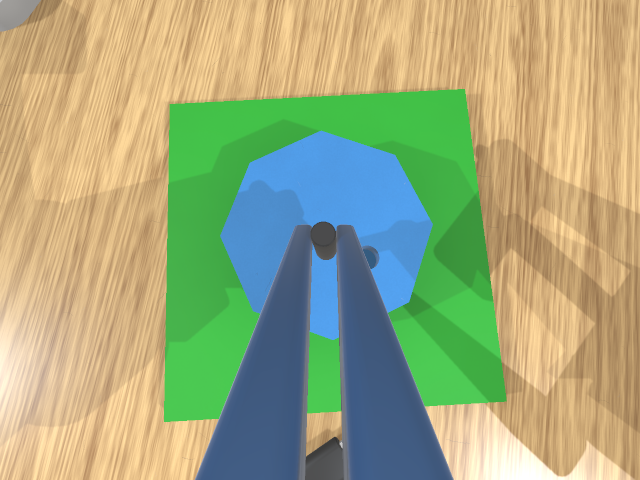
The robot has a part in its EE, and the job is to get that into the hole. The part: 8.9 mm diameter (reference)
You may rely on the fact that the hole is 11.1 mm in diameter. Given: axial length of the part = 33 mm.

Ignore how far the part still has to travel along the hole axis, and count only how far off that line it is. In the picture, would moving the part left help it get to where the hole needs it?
No
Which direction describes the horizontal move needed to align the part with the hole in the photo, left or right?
Right
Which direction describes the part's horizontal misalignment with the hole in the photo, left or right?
Left
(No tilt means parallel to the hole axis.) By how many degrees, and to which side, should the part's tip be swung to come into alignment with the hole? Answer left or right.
2 degrees, left
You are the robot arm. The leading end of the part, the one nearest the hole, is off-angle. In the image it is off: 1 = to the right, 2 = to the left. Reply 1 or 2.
1
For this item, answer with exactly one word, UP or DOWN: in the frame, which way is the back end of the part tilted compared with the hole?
UP
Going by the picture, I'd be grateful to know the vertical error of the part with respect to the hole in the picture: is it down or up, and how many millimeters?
Up, 1.4 mm
